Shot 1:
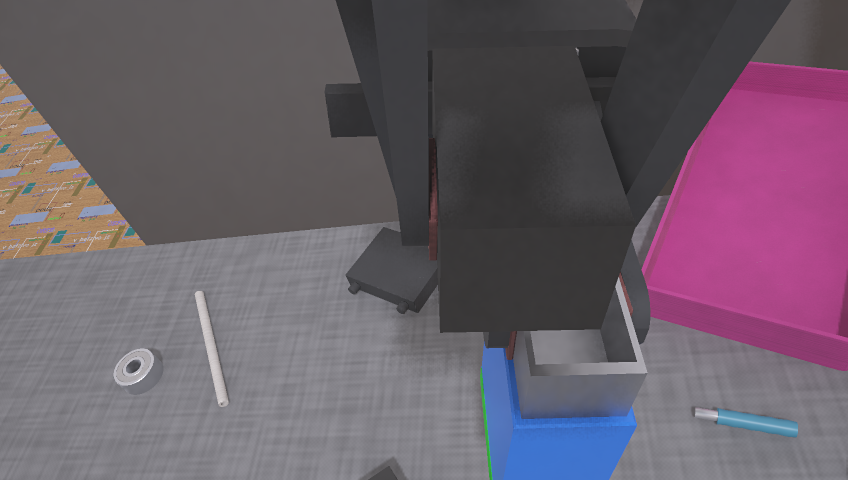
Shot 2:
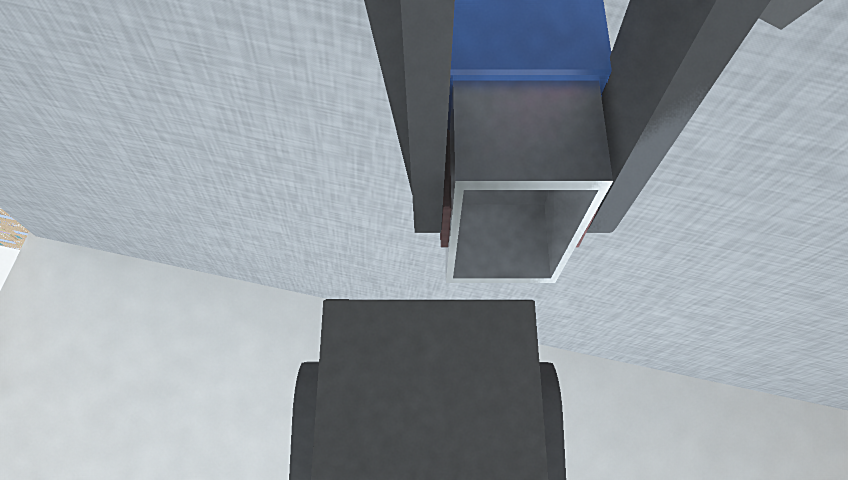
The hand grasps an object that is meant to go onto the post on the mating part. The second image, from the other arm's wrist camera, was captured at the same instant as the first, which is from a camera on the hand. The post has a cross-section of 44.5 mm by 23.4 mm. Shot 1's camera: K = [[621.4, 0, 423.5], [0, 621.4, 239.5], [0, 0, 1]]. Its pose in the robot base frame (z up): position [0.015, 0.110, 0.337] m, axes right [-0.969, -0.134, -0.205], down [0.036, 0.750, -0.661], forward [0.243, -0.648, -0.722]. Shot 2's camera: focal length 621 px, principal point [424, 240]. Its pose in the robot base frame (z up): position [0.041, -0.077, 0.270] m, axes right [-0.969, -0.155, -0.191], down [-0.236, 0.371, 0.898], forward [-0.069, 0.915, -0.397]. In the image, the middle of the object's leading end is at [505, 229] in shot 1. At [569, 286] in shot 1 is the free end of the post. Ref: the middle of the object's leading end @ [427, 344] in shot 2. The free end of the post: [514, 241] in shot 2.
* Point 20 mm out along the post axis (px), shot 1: [584, 224]
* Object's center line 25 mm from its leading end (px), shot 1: [517, 129]
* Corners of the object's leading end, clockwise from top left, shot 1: [432, 153], [555, 150], [600, 330], [439, 333]
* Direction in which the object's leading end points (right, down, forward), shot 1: [0.01, 0.68, 0.74]
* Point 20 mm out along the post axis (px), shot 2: [521, 350]
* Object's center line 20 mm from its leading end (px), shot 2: [427, 470]
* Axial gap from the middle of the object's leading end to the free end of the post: 19 mm
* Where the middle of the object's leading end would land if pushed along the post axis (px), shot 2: [426, 241]
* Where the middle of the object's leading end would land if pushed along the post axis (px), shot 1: [498, 288]
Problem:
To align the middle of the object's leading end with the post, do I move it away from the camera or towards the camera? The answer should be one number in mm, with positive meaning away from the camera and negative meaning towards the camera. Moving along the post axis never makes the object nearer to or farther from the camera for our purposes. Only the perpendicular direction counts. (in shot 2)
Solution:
1
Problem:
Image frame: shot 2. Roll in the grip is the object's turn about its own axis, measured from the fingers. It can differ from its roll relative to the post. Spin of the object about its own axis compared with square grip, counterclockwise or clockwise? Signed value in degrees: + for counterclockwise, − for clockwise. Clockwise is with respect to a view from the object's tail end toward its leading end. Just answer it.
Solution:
0
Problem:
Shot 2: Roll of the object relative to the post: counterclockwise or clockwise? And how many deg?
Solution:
0°
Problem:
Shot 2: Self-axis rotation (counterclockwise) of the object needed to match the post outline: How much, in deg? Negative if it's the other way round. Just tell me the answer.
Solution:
0
